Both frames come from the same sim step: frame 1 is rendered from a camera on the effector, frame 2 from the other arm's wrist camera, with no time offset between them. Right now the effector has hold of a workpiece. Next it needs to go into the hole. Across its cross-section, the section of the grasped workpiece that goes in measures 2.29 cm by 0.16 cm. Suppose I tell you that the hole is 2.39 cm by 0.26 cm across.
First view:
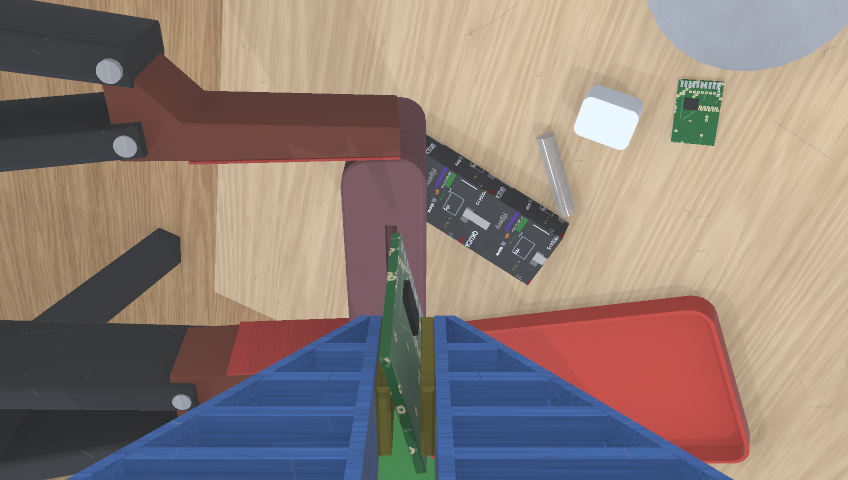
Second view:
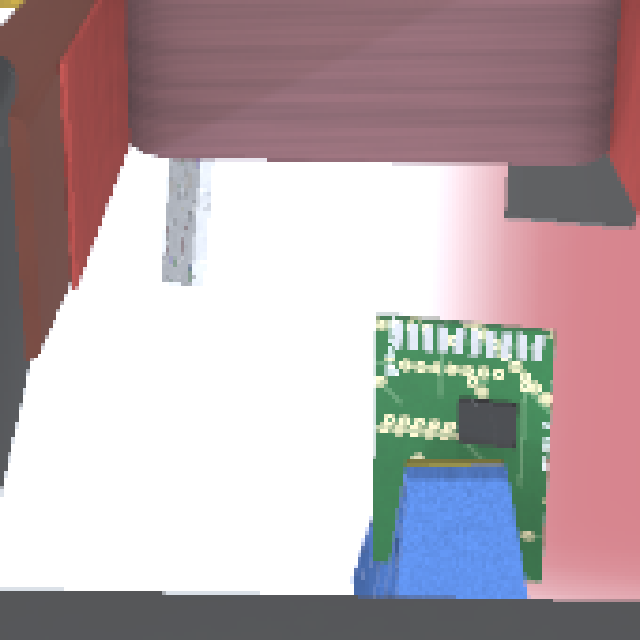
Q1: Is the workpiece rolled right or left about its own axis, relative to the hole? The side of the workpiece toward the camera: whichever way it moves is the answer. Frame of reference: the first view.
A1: Left
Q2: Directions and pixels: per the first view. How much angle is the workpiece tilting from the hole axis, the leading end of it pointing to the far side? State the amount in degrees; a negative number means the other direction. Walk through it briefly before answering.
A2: If it were straight, the workpiece would be seen about 33° from end-on
It's seen about 32° from end-on
Its back end leans 33 - 32 = 1° to the near side, so its leading end points to the far side
So: 1
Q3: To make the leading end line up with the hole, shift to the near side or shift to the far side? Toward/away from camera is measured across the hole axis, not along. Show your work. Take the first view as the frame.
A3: The first view: leading end at [410, 284], hole at [392, 271]
The second view: leading end at [464, 323], hole at [367, 136]
Let g be the gap along the axis, d the offset away from the first view's camera, and s the offset to the right in the first view
s ≈ 3.9 mm
In the first view it looks 2.3 mm out along the axis: 0.53 g + 0.85 d - 0.02 s = 2.3
In the second view it looks 23.4 mm out along the axis: 0.96 g + 0.03 d - 0.28 s = 23.4
Solving: g = 25.9 mm, d = -13.4 mm
So: Far side
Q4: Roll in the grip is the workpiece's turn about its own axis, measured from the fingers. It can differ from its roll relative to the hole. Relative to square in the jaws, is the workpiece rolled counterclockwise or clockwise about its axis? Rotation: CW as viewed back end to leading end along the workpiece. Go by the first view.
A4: Counterclockwise
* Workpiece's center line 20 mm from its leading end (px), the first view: [407, 349]
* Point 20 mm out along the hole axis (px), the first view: [388, 322]
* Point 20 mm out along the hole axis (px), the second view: [363, 292]
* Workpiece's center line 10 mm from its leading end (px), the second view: [462, 394]
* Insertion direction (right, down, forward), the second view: [0.01, -0.95, -0.32]
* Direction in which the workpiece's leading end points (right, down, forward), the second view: [0.00, -0.95, -0.31]
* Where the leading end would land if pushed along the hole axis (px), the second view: [474, 127]
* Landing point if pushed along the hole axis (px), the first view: [412, 220]
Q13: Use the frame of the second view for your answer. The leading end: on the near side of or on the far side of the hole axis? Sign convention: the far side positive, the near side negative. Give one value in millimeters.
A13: 5.7
